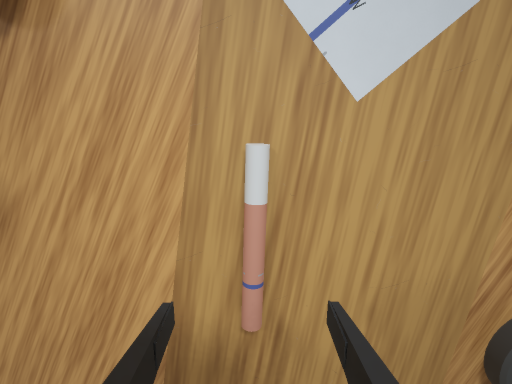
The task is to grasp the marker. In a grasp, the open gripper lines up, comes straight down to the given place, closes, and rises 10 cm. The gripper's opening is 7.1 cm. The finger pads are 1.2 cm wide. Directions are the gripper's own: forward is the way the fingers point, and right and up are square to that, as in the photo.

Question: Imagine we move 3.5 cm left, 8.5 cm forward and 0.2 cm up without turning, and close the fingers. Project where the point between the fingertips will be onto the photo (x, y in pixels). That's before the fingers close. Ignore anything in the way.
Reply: (202, 236)

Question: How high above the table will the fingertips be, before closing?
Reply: 0.6 cm

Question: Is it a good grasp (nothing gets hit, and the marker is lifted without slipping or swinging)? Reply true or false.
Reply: false

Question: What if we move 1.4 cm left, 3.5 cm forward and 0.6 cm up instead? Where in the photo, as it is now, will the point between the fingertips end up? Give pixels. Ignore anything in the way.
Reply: (227, 264)

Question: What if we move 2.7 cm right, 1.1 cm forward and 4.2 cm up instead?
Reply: (308, 217)
